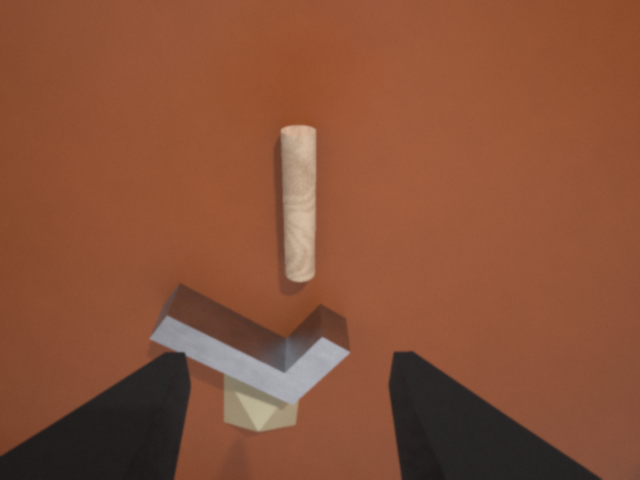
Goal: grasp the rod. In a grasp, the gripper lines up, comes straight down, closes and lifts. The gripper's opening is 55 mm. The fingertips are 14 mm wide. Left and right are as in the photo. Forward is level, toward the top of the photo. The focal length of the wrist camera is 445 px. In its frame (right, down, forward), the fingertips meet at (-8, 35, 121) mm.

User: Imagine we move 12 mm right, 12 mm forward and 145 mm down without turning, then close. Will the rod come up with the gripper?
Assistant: Yes

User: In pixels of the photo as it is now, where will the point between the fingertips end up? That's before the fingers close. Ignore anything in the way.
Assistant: (318, 143)

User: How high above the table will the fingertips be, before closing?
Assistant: 9 mm
